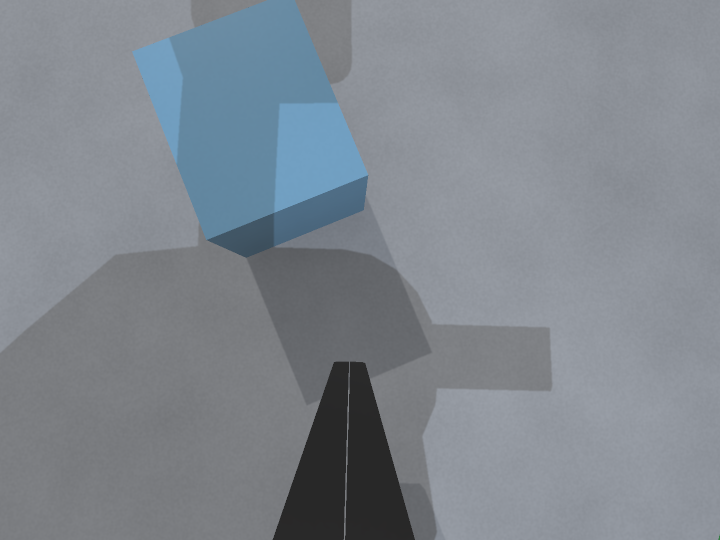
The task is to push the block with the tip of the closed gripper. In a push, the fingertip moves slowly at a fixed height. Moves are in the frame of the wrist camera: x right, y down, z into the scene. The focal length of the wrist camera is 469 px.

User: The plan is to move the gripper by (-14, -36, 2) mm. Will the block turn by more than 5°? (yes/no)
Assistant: no

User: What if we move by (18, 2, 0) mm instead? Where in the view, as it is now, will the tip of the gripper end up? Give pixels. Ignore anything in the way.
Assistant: (451, 381)

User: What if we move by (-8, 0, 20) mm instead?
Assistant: (314, 350)

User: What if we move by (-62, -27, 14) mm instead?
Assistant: (55, 228)

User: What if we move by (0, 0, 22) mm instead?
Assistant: (351, 349)

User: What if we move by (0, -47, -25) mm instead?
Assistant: (344, 35)
